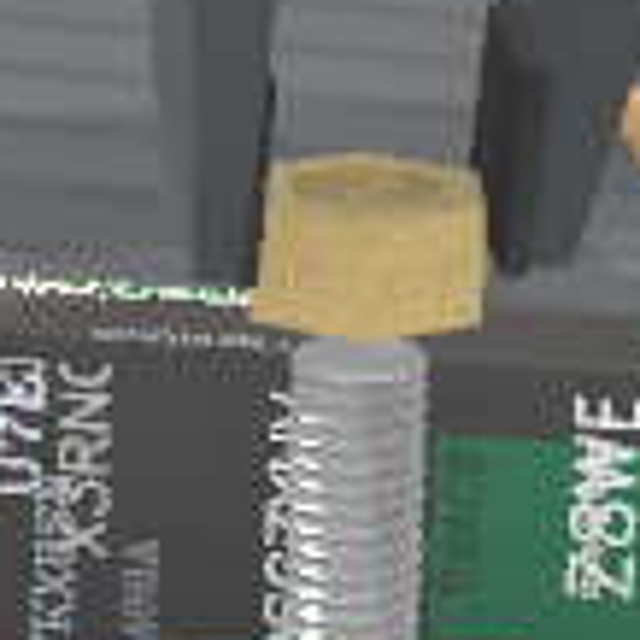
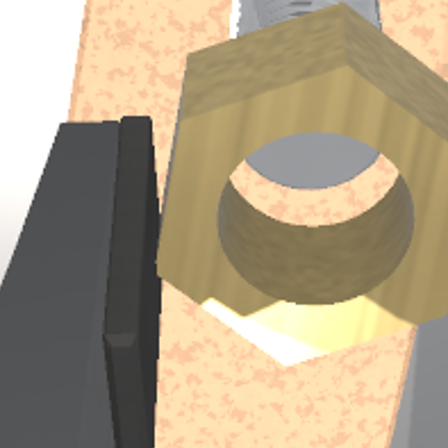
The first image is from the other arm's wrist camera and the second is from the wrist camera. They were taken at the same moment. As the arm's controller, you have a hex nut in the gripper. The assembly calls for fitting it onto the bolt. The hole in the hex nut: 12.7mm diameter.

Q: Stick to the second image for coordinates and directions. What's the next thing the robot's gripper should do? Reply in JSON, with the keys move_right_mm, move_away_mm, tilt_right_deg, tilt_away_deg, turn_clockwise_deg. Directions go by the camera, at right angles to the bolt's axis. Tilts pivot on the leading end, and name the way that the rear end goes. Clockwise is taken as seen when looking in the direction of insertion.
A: {"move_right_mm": -0.1, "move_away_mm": 0.2, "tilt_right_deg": 0, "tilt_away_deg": 0, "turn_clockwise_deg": 0}
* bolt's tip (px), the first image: (359,353)
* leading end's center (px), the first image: (362,303)
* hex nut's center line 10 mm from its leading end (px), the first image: (366,189)
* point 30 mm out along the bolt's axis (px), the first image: (372,5)
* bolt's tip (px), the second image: (310,120)
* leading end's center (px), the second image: (313,145)
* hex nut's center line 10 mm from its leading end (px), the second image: (315,218)
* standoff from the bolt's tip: 4 mm
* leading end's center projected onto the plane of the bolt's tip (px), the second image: (312,117)
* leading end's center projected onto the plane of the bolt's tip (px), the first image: (360,352)
